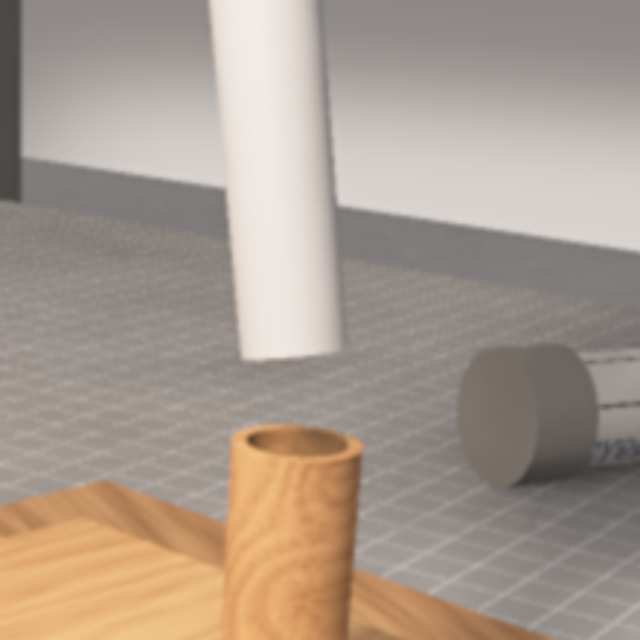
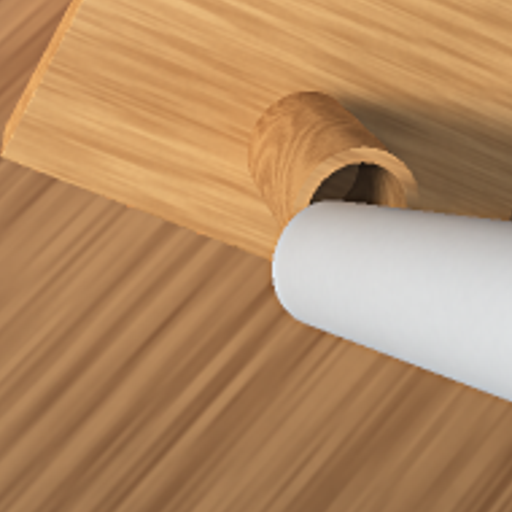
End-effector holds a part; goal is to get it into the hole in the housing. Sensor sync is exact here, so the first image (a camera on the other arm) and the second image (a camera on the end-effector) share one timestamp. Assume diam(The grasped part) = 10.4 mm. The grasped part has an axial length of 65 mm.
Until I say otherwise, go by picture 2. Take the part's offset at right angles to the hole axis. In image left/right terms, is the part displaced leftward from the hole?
Yes
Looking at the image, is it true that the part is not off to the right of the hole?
Yes
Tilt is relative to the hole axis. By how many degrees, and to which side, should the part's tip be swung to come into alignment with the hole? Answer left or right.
7.5 degrees, right
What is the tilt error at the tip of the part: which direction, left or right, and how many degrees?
Left, 7.5°
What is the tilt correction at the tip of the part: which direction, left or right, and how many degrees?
Right, 7.5°
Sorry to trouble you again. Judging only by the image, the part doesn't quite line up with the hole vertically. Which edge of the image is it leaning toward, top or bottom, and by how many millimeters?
Bottom, 0.7 mm
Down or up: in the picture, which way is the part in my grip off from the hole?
down
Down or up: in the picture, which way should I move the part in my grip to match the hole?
up
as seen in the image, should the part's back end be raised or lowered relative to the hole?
it should be lowered.
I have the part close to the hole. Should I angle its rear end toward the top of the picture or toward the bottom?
Bottom
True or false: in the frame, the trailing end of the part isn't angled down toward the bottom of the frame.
True
